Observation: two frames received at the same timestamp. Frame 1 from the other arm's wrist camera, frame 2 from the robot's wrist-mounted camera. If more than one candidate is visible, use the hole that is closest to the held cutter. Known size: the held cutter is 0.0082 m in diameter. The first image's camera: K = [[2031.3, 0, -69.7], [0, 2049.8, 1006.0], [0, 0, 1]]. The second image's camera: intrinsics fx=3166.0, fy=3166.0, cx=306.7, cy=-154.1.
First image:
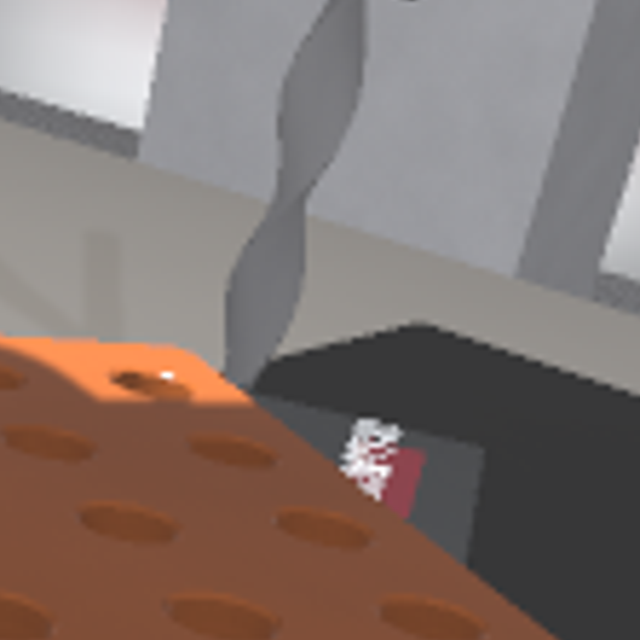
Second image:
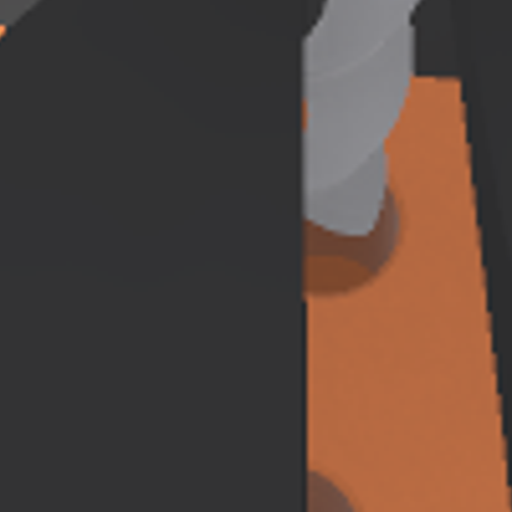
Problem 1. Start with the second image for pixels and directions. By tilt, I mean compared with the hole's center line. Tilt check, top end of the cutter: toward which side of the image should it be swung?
Left
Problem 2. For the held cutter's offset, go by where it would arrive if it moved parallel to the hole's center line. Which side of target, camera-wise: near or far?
Near.
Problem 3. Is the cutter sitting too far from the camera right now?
No
